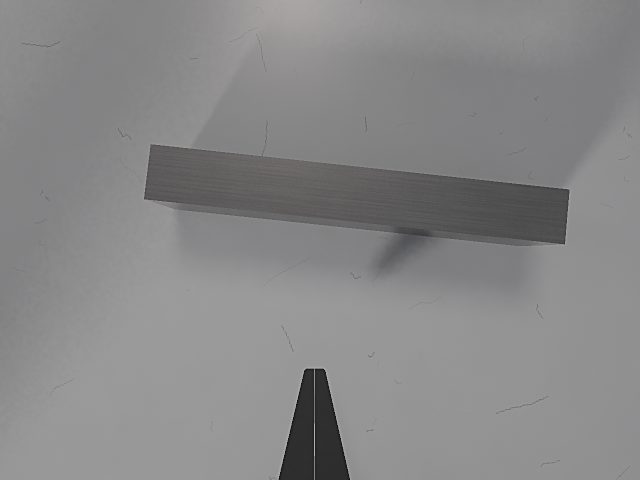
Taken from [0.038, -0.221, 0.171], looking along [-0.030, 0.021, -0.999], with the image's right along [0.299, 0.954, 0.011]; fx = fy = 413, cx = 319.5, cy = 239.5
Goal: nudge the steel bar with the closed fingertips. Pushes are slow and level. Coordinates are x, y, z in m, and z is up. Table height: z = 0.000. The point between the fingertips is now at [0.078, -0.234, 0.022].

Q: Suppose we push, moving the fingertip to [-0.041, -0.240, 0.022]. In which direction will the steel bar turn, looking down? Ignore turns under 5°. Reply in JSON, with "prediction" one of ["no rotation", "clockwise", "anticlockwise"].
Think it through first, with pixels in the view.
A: The push goes from [314, 372] to [202, 63].
In the view, it goes mostly up.
The center of mass is at [353, 200].
The push's line passes left of the center of mass.
Pushing up, left of the center of mass, turns it clockwise.
Answer: {"prediction": "clockwise"}
